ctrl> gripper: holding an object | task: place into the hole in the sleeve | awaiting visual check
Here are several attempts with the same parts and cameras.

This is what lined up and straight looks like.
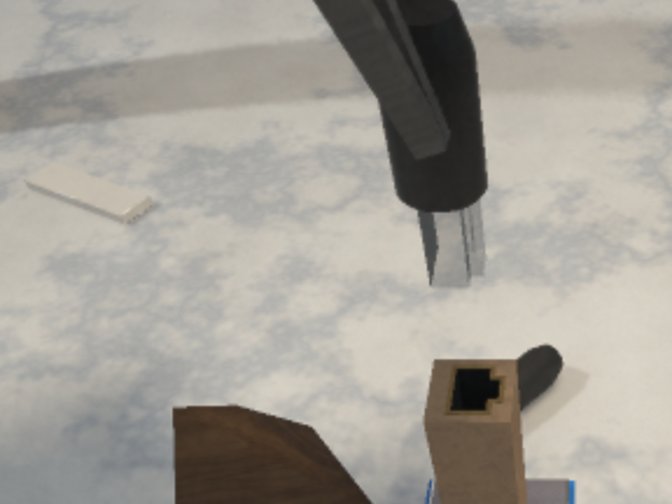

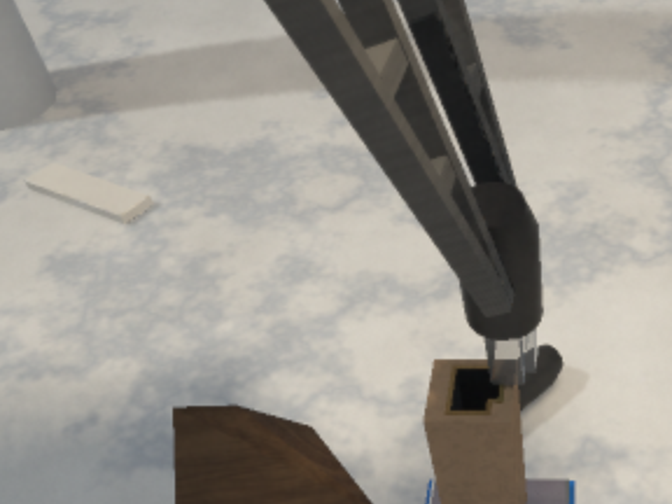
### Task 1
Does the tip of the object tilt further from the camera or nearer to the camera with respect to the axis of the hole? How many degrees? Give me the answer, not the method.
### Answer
10.4° further
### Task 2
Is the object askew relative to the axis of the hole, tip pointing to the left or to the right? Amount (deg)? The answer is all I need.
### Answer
1.3° right
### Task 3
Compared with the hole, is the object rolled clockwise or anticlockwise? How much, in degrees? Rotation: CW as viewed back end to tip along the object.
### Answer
2.5° clockwise
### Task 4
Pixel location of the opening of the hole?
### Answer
(470, 389)
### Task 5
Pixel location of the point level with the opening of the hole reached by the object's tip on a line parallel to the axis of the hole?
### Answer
(510, 366)
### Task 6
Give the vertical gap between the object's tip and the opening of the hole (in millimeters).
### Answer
1.2

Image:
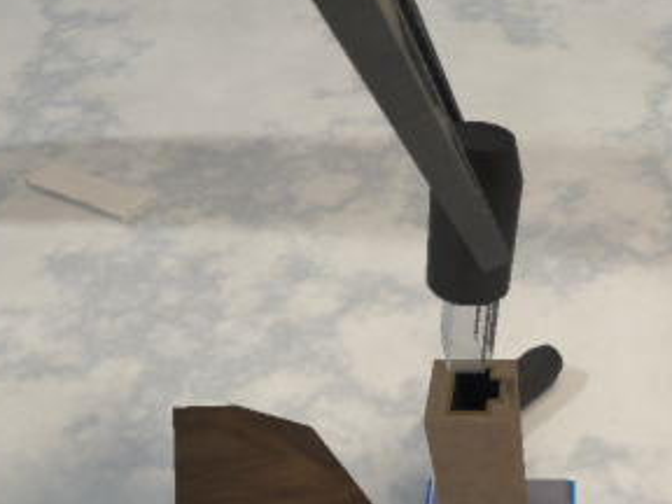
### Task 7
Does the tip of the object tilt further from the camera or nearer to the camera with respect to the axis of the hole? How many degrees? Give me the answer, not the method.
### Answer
3.5° nearer
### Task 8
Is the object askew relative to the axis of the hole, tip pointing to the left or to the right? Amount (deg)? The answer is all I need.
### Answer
10.8° left
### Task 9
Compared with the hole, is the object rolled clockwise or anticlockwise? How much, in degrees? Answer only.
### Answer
14.2° anticlockwise
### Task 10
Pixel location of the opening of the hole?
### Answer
(470, 389)
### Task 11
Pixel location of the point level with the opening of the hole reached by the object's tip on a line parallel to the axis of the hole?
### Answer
(467, 396)
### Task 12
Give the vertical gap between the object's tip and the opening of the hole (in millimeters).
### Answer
11.3

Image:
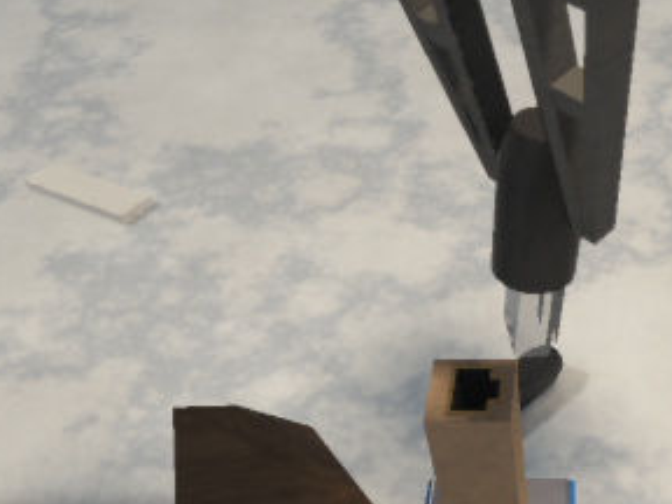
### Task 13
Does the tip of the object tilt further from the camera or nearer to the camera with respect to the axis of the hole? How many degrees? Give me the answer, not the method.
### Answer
1.2° further
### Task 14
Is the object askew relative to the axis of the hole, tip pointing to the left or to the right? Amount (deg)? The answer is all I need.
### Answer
7.4° left
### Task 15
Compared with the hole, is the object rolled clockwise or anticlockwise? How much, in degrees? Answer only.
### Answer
13.9° anticlockwise
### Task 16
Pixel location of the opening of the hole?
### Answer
(470, 389)
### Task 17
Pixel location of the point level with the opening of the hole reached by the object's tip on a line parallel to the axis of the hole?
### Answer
(529, 386)
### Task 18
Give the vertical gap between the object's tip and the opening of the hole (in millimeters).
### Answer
13.3
